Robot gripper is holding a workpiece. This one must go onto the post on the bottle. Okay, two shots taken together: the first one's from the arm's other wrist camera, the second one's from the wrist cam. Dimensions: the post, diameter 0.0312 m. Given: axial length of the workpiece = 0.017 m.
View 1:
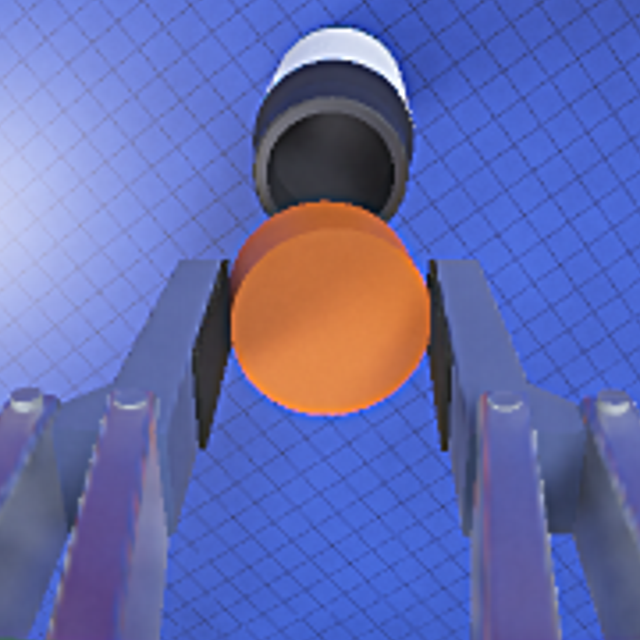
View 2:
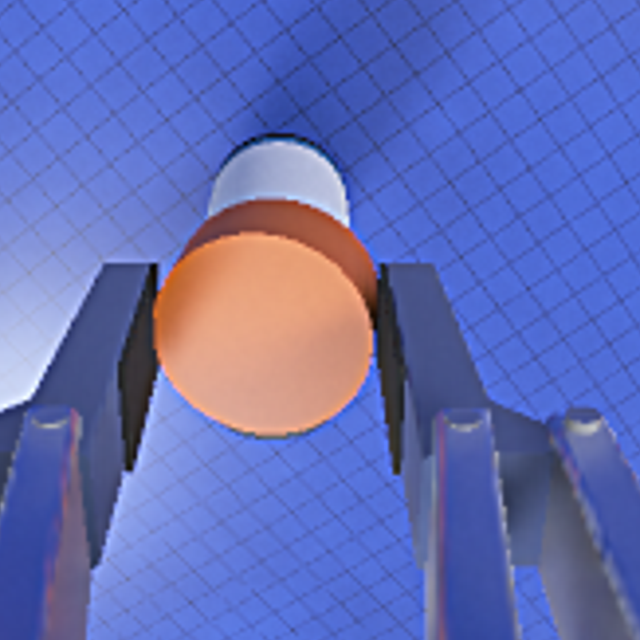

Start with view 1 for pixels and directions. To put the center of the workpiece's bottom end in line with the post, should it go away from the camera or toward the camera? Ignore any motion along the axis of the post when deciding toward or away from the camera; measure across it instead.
Toward
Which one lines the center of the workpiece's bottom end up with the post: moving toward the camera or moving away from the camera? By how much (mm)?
Toward, 21.3 mm
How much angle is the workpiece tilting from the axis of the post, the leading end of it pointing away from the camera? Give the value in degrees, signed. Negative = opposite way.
1
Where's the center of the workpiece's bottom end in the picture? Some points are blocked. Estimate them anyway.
(322, 290)
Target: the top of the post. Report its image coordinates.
(330, 174)
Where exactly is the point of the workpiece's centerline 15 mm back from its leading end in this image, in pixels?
(330, 320)
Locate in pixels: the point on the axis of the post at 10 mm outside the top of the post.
(329, 188)
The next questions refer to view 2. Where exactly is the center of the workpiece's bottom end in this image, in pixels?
(277, 294)
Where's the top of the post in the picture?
(270, 374)
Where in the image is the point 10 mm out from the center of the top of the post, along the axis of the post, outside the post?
(269, 400)
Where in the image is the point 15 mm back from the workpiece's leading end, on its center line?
(263, 332)
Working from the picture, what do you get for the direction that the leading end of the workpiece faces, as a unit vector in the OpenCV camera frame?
[0.14, -0.38, 0.92]
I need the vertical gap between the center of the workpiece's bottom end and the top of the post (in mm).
9.2 mm
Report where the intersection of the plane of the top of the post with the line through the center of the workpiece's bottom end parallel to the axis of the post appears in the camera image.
(278, 274)
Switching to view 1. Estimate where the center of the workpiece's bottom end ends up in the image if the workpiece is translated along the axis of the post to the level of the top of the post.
(323, 274)
